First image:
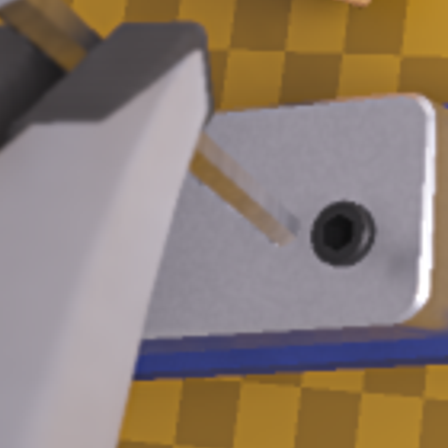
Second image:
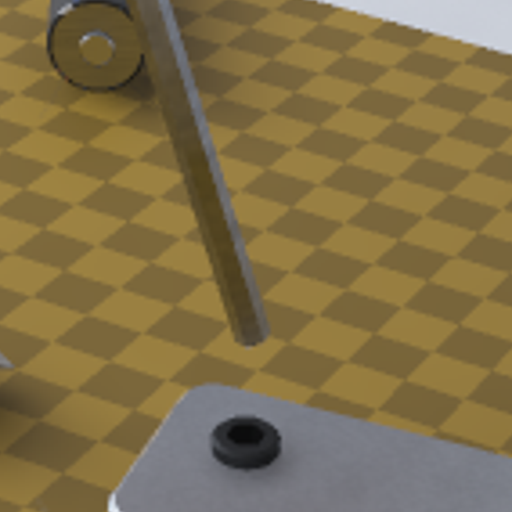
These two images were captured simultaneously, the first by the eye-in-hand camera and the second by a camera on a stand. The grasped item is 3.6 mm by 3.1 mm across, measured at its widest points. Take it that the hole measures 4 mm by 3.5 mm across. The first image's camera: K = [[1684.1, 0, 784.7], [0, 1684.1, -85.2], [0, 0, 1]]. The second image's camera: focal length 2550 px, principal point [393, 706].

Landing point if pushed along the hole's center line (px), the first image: [336, 245]
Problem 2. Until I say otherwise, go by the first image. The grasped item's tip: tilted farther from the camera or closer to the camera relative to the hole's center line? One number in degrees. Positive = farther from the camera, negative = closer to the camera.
14
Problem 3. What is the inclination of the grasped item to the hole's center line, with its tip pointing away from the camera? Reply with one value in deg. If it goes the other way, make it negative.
14
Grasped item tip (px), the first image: [283, 230]
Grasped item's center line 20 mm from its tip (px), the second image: [197, 158]
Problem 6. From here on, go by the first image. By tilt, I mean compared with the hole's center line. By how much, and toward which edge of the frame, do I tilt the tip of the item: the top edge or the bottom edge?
8° toward the top edge
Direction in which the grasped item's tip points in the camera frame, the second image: [0.22, 0.73, 0.65]
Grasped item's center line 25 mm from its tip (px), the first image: [209, 165]
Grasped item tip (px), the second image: [253, 338]
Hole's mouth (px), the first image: [338, 232]
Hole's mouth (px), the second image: [245, 434]
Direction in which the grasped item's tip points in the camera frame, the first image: [-0.02, 0.39, 0.92]
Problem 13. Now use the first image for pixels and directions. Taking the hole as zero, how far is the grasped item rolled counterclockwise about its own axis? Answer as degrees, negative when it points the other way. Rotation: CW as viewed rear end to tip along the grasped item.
0
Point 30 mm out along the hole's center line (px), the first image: [172, 183]
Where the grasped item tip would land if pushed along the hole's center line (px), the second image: [251, 427]
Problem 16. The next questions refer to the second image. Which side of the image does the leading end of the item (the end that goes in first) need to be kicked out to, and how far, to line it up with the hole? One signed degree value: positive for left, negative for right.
16°
